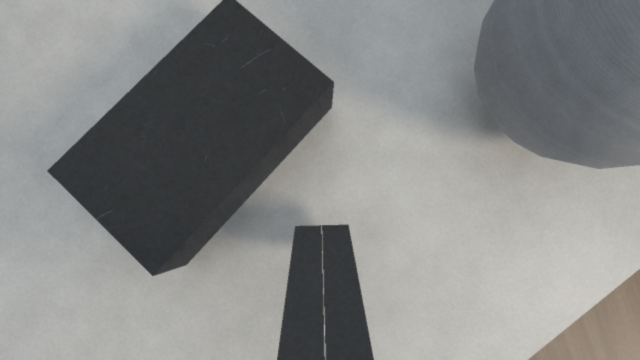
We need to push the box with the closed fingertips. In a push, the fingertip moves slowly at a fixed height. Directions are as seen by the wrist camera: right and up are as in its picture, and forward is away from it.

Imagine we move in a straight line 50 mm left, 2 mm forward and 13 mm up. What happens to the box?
It slides, and turns clockwise by about 25° (seen from above).

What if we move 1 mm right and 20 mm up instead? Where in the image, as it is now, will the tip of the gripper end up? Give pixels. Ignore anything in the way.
[324, 182]
